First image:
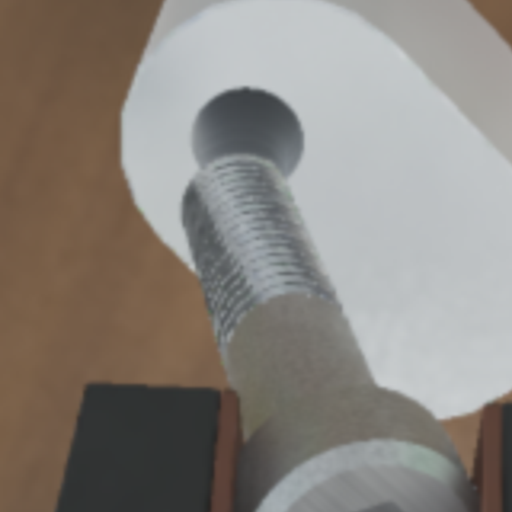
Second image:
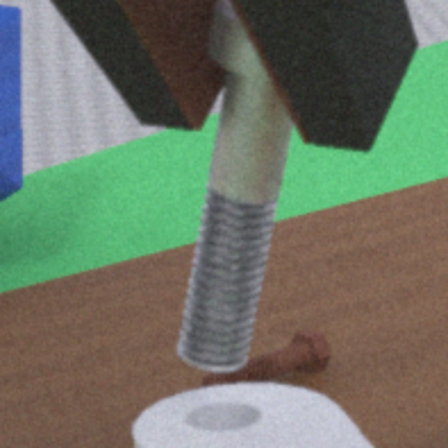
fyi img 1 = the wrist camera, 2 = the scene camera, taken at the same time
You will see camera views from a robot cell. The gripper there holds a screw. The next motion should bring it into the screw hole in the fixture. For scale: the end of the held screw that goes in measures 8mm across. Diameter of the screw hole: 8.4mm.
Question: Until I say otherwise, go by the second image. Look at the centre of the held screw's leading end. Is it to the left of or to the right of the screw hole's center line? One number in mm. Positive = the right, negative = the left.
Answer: -0.9
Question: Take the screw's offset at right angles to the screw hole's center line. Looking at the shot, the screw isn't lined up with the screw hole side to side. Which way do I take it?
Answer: Right
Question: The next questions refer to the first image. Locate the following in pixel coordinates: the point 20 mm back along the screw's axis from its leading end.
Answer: (287, 346)
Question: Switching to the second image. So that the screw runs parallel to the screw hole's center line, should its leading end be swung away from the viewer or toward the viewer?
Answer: Toward
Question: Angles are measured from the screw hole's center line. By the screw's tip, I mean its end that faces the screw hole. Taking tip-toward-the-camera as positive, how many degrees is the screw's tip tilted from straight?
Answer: -7 degrees
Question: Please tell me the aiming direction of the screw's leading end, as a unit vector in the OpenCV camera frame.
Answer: [-0.26, 0.88, 0.40]
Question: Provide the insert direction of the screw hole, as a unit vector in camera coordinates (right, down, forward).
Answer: [-0.02, 0.93, 0.36]
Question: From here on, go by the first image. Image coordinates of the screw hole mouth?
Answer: (247, 140)
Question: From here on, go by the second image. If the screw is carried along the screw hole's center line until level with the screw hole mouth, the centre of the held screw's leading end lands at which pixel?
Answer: (215, 420)
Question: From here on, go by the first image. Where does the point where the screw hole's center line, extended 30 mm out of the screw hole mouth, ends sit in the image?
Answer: (203, 352)
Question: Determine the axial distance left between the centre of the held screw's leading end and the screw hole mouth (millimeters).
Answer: 7.8
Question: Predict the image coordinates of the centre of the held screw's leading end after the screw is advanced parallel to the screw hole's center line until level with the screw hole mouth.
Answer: (244, 157)
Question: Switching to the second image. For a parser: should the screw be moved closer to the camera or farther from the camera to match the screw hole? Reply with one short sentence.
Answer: It should be moved farther from the camera.
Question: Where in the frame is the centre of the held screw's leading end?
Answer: (211, 356)
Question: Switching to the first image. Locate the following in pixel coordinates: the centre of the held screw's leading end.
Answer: (235, 204)
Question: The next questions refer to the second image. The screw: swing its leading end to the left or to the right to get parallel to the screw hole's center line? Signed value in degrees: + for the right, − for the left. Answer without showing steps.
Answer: 12
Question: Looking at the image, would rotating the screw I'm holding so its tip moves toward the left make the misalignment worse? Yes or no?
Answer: Yes
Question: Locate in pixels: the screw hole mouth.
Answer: (223, 416)
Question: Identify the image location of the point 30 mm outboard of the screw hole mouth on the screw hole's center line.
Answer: (207, 162)
